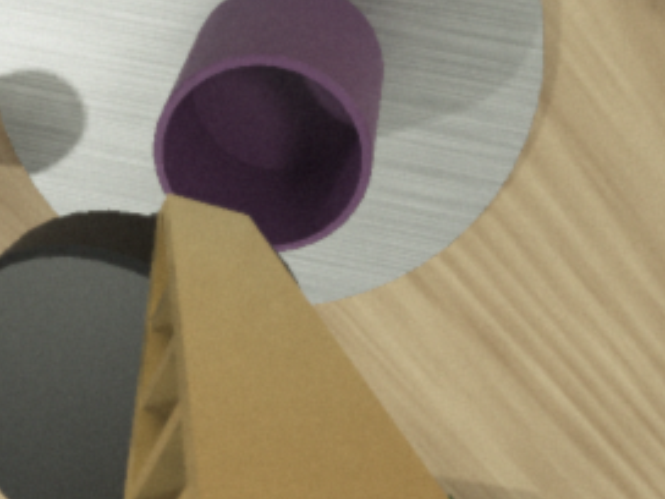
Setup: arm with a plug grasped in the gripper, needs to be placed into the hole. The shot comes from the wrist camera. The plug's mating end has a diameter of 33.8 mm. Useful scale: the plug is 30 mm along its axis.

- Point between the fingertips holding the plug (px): (129, 367)
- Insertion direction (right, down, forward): [0.24, -0.62, 0.75]
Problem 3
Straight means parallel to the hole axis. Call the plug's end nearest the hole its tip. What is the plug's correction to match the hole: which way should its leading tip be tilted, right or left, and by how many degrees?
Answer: Left, 13 degrees
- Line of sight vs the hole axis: 29°
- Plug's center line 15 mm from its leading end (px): (157, 365)
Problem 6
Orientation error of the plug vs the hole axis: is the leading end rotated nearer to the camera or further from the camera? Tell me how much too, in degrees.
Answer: 1° further
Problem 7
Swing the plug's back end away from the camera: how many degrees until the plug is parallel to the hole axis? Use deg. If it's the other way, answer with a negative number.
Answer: +1
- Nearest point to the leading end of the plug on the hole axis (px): (215, 316)
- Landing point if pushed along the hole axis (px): (249, 154)
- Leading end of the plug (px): (202, 309)
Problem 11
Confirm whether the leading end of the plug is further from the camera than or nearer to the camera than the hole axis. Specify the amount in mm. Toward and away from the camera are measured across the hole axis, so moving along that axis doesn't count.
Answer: 1 mm nearer
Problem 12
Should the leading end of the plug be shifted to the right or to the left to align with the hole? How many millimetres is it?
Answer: 2 mm right
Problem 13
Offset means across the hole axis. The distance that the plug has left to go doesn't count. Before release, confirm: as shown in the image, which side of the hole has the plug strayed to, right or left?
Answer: Left
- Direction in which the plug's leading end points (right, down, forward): [0.44, -0.52, 0.73]
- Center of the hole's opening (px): (260, 160)
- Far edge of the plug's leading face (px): (178, 389)
